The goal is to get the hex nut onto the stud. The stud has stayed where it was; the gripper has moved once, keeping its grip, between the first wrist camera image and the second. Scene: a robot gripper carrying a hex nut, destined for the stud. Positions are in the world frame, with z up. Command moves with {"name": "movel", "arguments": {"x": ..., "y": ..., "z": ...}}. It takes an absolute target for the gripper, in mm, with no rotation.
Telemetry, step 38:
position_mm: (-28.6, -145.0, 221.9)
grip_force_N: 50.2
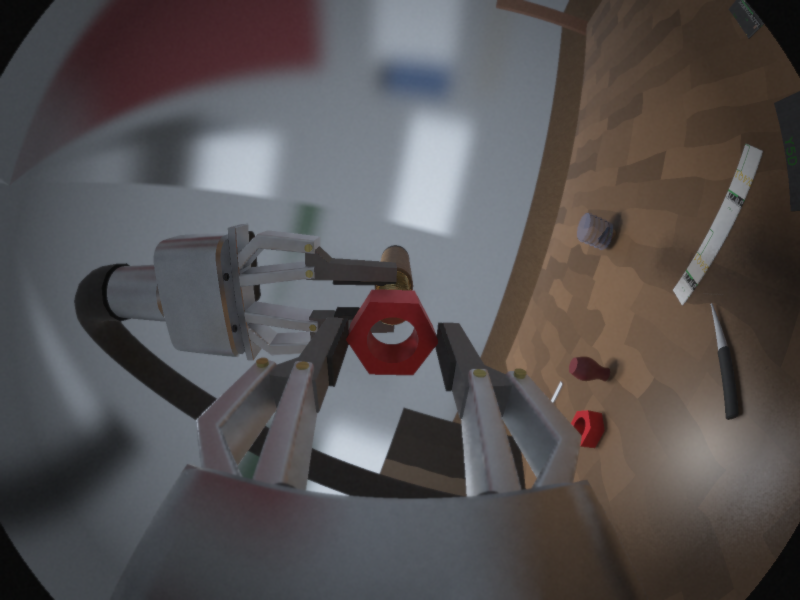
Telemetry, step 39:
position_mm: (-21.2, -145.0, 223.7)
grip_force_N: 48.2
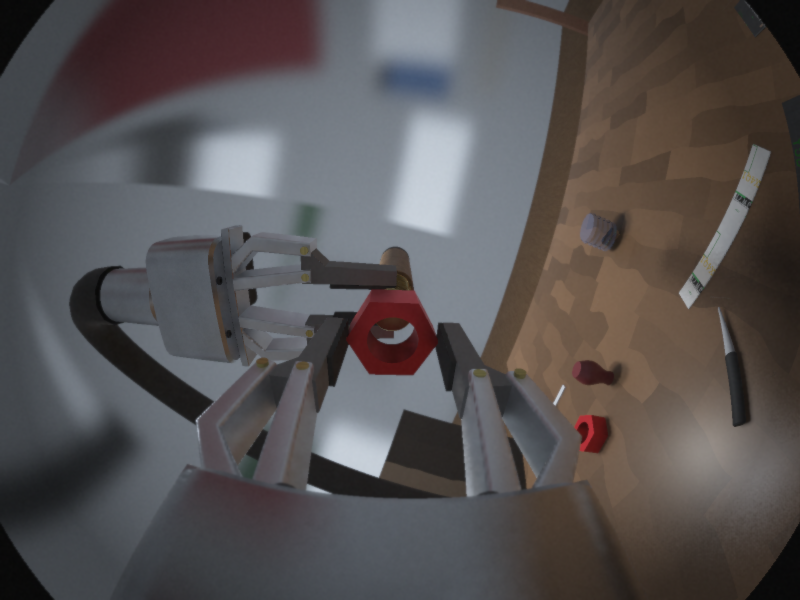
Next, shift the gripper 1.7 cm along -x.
{"name": "movel", "arguments": {"x": -38.2, "y": -145.0, "z": 223.7}}
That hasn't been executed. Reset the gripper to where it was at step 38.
{"name": "movel", "arguments": {"x": -28.6, "y": -145.0, "z": 221.9}}
